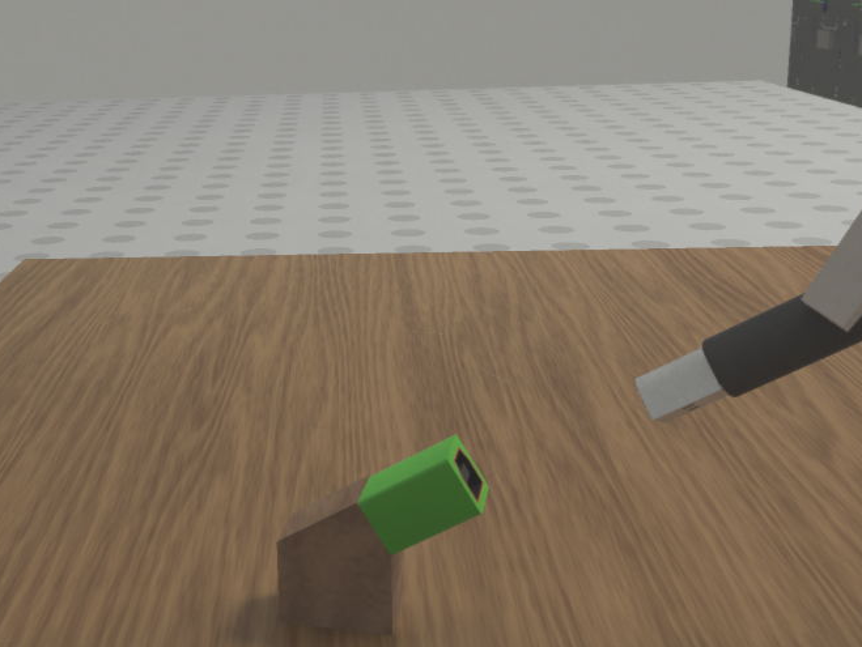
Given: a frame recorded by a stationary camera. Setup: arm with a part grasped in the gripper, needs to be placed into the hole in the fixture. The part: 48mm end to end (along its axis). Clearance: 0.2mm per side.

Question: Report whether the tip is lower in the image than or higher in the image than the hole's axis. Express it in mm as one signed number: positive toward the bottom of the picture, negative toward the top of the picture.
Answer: +2.1
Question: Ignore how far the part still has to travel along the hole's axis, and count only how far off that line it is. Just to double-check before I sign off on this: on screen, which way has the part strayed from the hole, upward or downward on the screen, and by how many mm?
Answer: Downward, 2.1 mm
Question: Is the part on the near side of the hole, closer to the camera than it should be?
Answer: Yes
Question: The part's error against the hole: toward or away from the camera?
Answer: Toward
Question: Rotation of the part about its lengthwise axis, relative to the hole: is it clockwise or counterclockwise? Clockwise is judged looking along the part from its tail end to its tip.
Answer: Clockwise
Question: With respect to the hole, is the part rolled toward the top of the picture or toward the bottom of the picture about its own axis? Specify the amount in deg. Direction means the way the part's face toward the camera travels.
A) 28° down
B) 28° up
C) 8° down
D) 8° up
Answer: B
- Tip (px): [647, 401]
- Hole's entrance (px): [468, 473]
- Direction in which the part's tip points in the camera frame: [-0.79, 0.47, 0.40]
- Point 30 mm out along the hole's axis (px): [625, 397]
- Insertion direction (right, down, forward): [-0.80, 0.48, 0.36]
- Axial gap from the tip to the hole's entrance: 33.1 mm
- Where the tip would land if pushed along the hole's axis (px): [470, 485]
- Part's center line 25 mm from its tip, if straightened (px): [796, 331]
